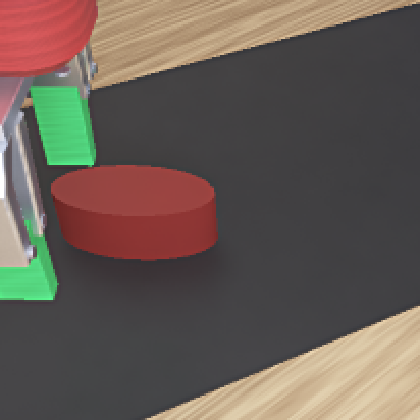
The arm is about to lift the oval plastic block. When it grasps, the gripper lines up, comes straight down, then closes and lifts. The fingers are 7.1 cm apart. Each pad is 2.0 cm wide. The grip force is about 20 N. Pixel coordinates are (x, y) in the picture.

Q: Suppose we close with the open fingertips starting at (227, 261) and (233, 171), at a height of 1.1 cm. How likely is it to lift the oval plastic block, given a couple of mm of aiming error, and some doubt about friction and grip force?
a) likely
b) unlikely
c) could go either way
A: b
